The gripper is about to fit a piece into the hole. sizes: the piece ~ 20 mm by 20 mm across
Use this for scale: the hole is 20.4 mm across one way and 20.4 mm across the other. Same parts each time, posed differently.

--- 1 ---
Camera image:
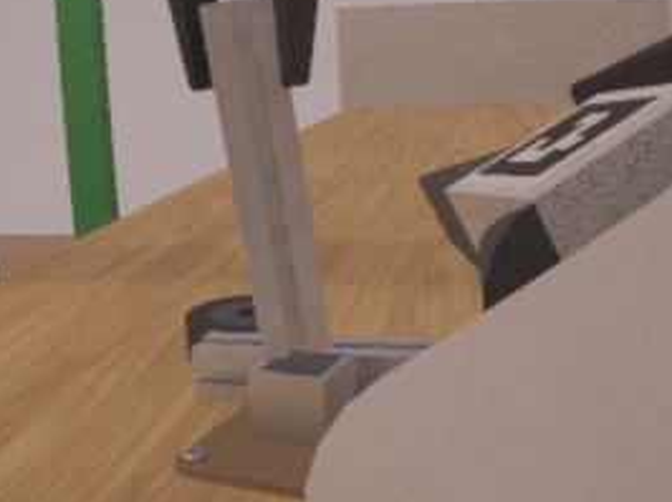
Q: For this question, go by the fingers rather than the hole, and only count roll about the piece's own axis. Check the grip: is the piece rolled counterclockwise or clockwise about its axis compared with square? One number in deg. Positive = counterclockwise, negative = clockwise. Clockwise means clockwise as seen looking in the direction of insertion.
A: 32
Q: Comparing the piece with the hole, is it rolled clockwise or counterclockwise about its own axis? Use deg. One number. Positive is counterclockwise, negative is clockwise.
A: 32
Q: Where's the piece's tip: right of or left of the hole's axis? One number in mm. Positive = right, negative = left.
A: -2.2
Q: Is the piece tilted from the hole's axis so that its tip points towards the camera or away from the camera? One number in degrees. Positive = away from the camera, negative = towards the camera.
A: 6
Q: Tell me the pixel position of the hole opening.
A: [302, 362]
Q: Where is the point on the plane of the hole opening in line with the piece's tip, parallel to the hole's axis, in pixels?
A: [296, 368]

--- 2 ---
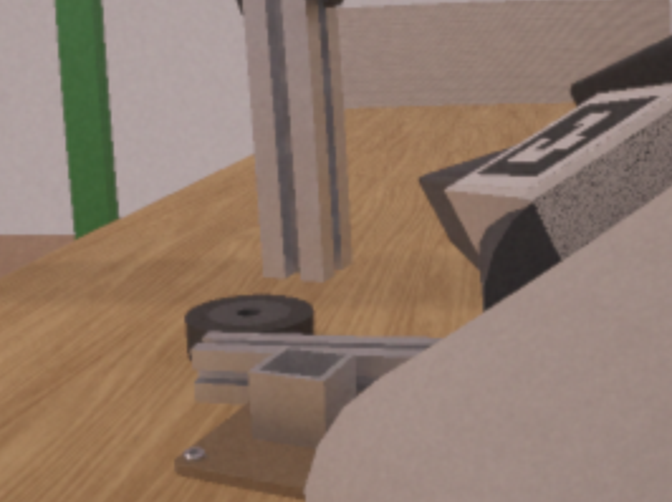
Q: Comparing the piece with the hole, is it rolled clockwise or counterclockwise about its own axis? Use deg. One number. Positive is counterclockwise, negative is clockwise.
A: -3
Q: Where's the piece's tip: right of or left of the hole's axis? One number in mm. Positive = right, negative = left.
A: 3.1
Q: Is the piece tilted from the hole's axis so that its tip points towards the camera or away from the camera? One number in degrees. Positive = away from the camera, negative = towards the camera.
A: 2
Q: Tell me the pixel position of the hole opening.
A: [302, 362]
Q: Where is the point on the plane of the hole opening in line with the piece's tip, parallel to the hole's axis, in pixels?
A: [312, 359]

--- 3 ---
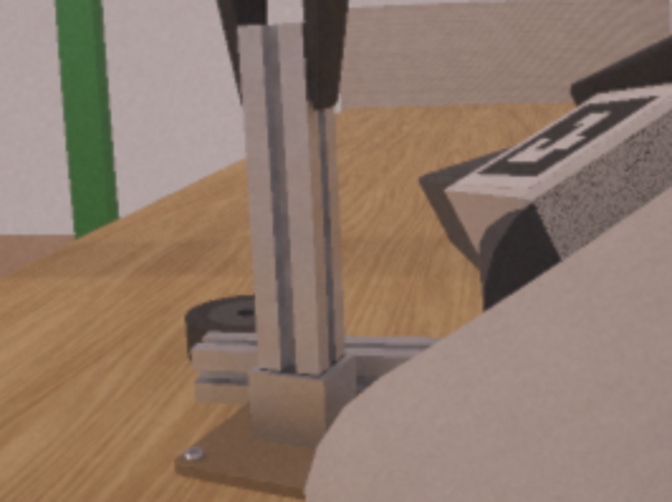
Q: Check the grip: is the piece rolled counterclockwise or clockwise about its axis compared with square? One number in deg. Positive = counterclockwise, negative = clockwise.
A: 0
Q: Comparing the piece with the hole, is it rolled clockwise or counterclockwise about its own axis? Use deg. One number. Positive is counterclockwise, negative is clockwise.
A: 0
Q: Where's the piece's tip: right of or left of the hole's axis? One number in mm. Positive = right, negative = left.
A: 0.0
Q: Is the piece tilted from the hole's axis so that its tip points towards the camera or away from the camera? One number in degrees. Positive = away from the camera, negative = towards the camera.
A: 0
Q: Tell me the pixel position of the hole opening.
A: [302, 362]
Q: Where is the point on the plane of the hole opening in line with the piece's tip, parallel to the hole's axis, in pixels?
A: [302, 362]

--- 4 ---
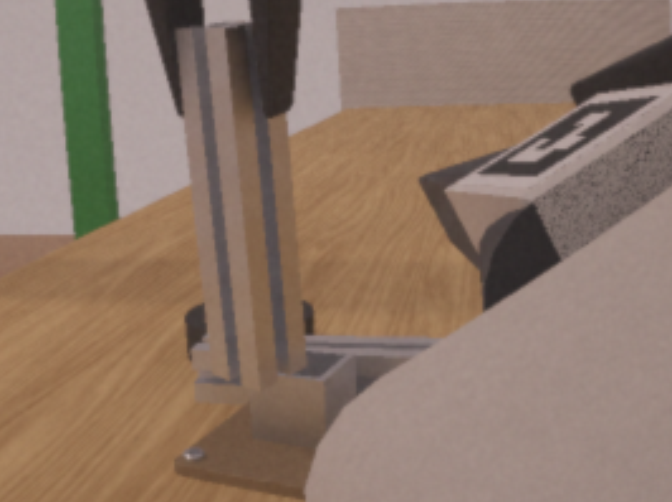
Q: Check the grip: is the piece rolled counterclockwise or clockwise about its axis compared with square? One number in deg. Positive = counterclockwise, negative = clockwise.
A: -18
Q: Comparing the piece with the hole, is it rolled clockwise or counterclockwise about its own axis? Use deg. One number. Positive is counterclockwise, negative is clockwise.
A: -18
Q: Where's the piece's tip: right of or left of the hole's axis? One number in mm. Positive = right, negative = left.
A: -13.1
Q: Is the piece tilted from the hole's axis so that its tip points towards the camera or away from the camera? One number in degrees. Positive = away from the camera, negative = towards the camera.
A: 5
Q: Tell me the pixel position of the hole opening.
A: [302, 362]
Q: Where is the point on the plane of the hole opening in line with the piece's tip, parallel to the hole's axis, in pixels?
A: [260, 375]

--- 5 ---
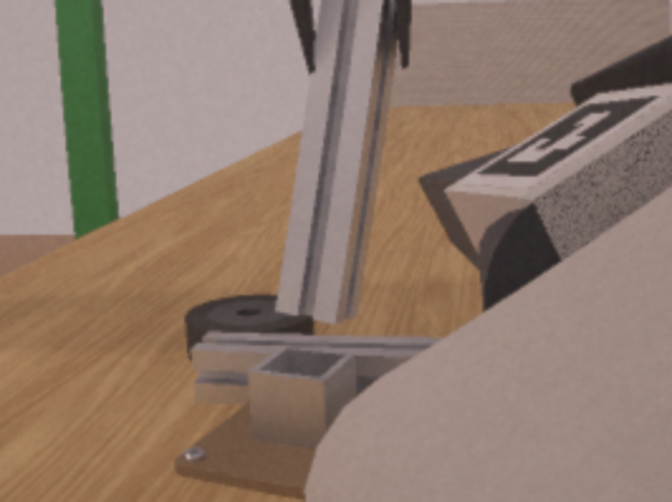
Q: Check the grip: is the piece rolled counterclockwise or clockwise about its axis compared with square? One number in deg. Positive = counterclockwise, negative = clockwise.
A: -17
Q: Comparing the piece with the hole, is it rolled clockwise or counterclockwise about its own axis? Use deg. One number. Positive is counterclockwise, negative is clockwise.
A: 1
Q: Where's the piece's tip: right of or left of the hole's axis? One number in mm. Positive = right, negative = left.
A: 5.1
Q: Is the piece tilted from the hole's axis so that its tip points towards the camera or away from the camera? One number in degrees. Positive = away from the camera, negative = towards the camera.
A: -7
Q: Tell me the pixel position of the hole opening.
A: [302, 362]
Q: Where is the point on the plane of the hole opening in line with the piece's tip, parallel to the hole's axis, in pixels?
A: [318, 350]

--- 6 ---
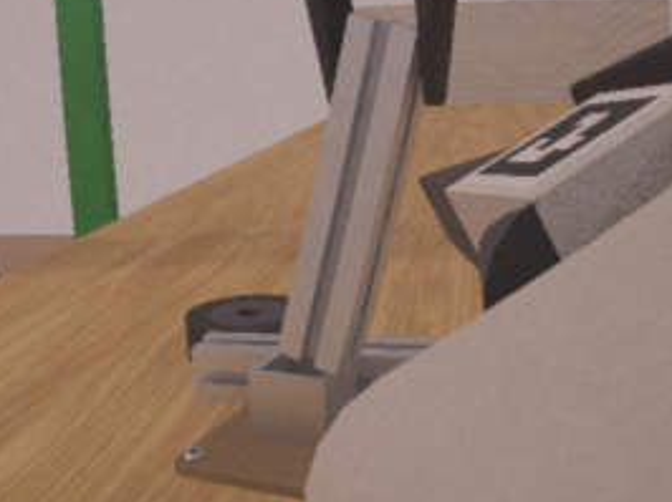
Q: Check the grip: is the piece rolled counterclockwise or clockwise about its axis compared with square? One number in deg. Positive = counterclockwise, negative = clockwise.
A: 0
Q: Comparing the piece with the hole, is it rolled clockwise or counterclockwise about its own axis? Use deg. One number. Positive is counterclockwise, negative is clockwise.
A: -2
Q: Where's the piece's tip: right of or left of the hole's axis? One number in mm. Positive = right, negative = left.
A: 5.5
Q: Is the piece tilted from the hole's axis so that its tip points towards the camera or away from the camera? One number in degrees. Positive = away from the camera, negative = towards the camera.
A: 6
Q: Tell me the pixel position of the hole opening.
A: [302, 362]
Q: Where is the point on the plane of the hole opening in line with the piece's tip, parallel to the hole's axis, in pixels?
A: [320, 362]

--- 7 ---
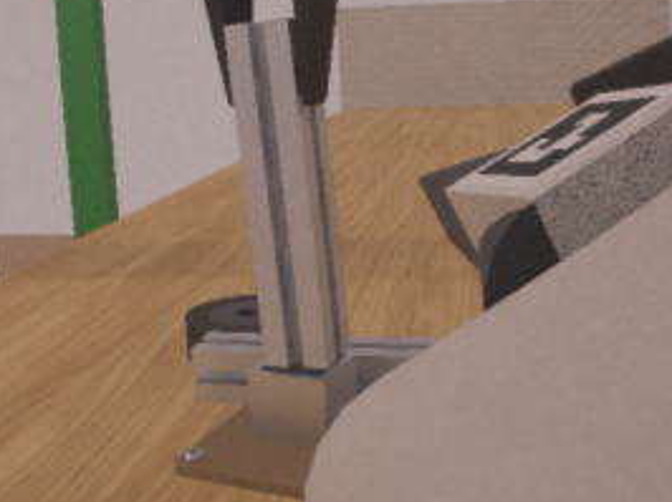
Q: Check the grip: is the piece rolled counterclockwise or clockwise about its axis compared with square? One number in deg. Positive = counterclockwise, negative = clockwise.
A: 0
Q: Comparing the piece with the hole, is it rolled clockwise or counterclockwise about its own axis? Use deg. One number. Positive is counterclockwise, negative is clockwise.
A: 1
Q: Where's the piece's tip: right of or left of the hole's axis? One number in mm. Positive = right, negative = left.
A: 2.1
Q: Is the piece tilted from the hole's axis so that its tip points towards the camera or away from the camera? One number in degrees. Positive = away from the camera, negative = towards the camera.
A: -2
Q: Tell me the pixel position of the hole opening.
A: [302, 362]
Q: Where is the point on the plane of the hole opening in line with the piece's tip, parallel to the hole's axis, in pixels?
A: [309, 361]

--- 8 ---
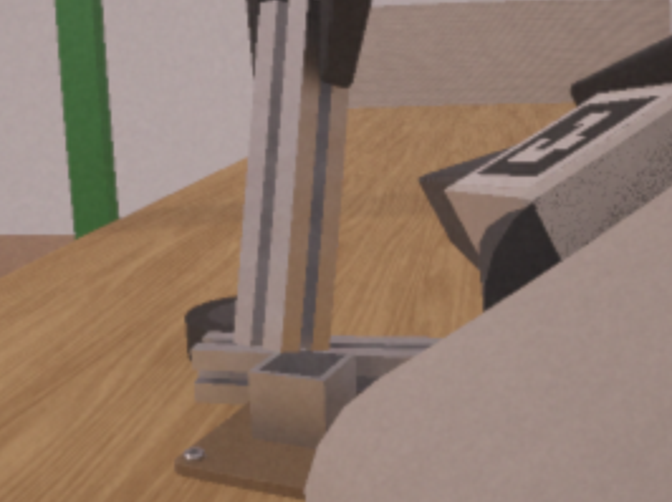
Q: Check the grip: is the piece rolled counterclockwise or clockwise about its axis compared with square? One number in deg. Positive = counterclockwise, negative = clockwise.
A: -8
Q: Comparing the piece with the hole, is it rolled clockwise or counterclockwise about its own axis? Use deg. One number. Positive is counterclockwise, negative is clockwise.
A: -20
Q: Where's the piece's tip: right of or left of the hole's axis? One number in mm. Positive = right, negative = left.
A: -6.2
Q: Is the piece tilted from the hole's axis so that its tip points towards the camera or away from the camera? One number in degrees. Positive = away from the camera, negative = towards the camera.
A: -13
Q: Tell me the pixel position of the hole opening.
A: [302, 362]
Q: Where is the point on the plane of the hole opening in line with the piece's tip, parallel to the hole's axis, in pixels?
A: [282, 376]
